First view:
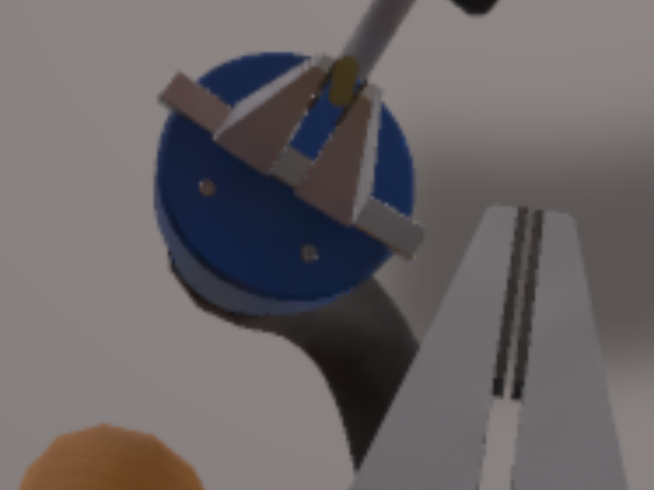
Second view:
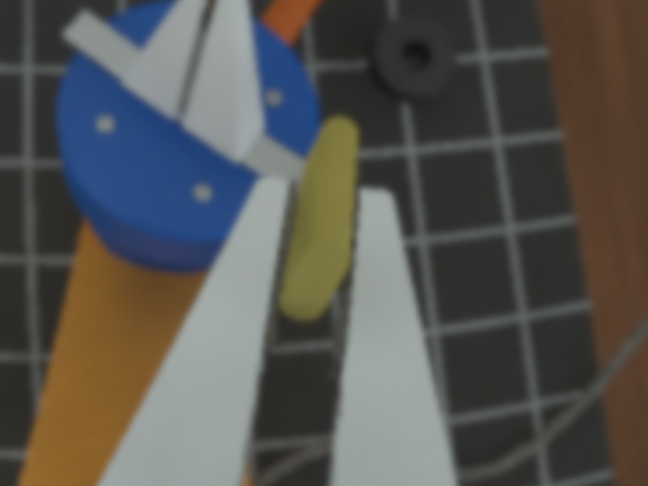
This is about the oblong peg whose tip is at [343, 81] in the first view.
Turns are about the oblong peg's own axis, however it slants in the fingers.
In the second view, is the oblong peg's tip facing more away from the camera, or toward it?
Away
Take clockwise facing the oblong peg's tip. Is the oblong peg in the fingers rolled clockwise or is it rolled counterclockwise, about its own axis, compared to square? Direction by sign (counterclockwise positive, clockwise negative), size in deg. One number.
18
